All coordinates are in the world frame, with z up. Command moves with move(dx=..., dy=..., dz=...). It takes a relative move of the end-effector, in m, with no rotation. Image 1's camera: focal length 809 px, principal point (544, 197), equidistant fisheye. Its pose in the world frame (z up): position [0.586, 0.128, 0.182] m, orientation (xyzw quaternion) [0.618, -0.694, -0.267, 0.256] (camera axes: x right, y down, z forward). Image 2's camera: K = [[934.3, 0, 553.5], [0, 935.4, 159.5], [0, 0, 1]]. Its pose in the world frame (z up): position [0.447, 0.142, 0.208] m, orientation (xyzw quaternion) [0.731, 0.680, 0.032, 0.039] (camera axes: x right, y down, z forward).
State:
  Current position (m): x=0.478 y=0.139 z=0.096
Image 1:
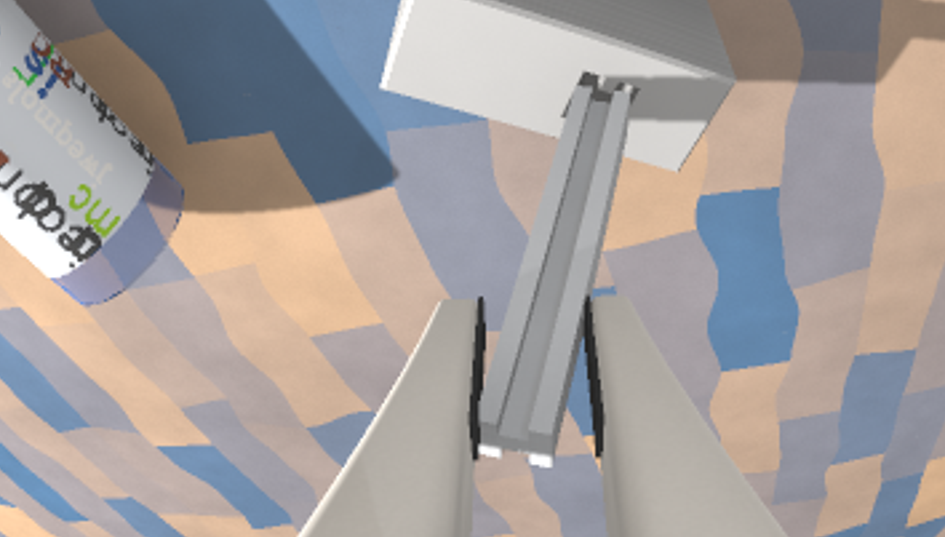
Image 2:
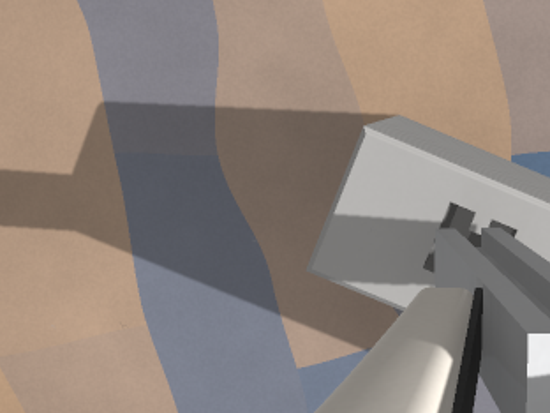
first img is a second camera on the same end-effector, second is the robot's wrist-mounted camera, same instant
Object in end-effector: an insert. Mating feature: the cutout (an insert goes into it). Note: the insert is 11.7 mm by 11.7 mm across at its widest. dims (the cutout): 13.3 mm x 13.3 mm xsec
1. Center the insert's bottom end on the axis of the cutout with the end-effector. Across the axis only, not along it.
move(dx=-0.001, dy=0.000, dz=0.000)
